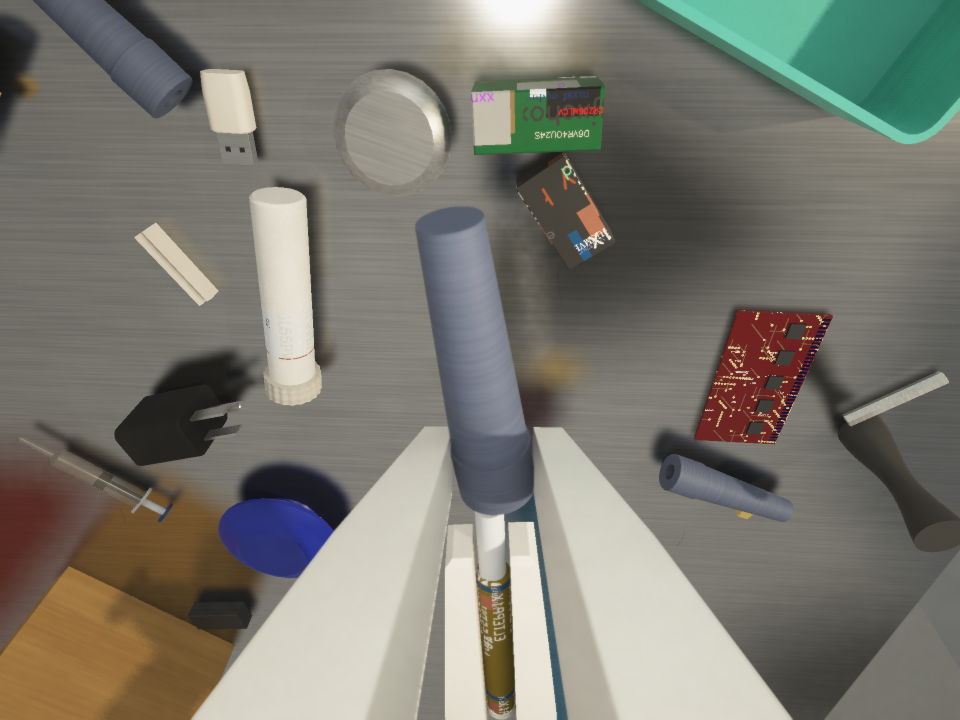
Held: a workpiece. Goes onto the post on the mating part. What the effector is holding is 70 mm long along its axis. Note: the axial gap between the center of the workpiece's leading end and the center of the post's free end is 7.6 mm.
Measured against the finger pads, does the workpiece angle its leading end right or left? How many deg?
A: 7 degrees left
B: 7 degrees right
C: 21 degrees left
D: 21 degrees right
B
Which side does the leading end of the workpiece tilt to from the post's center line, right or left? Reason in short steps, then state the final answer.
Leading end at x=497, y=484
50 mm back along its center line: x=466, y=317
If it were straight, that would be at x=488, y=301
The difference has a component of 21.7 px left
At about 4.93 px/mm, that's 21.7 / 4.93 = 4.4 mm
Its back end leans asin(4.4 / 50) = 5° that way, so its leading end points right
Answer: Right
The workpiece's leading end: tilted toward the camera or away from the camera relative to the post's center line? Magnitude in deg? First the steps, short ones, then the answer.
Leading end at x=497, y=484
50 mm back along its center line: x=466, y=317
If it were straight, that would be at x=488, y=301
The difference has a component of 11.7 px toward the camera
At about 2.02 px/mm, that's 11.7 / 2.02 = 5.8 mm
Its back end leans asin(5.8 / 50) = 7° that way, so its leading end points away from the camera
Answer: Away, 7 degrees
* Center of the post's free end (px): x=488, y=507
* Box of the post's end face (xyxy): [474, 497, 503, 518]
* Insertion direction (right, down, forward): [0.05, 0.87, 0.49]
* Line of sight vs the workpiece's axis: 41 degrees
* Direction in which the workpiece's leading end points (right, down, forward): [0.14, 0.80, 0.59]
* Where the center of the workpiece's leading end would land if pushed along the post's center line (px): x=498, y=506
